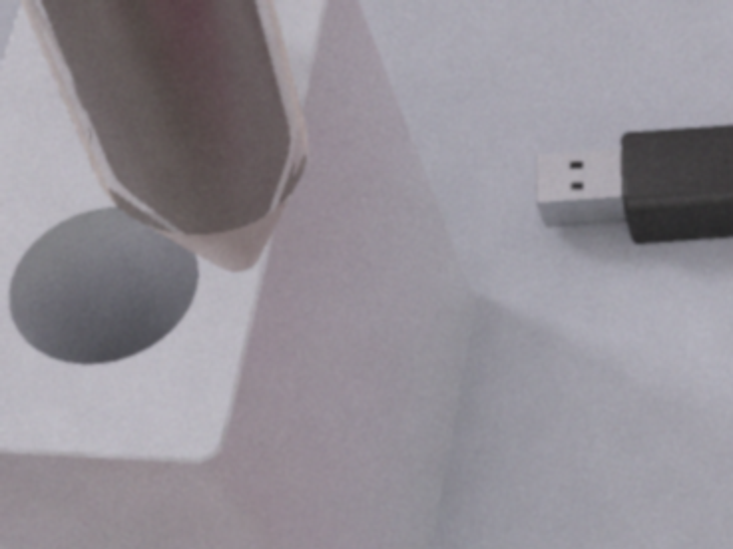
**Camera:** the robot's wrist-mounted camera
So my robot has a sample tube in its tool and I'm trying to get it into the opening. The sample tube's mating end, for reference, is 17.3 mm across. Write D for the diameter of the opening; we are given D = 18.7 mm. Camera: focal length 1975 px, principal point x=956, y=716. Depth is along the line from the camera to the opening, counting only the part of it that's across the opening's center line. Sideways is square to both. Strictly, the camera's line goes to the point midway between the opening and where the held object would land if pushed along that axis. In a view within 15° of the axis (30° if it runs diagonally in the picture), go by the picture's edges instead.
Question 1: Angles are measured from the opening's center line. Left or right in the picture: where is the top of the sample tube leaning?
Right
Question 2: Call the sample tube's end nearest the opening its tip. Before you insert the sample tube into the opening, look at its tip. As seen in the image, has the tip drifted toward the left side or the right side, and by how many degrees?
The left side, 6 degrees
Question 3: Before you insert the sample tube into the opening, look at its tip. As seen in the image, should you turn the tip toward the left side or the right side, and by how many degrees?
The right side, 6 degrees
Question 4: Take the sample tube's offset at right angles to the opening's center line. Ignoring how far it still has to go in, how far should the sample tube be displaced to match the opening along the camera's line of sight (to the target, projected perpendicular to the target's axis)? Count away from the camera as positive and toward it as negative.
+17.7 mm
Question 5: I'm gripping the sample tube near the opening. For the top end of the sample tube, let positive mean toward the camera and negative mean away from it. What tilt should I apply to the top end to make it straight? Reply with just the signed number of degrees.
-6
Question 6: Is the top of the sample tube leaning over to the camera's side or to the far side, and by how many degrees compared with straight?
To the camera's side, 6 degrees.
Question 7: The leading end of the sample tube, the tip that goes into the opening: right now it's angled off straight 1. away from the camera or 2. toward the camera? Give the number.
1
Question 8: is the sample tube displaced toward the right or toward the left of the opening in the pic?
toward the right
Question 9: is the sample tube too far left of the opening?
no
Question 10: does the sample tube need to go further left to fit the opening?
yes
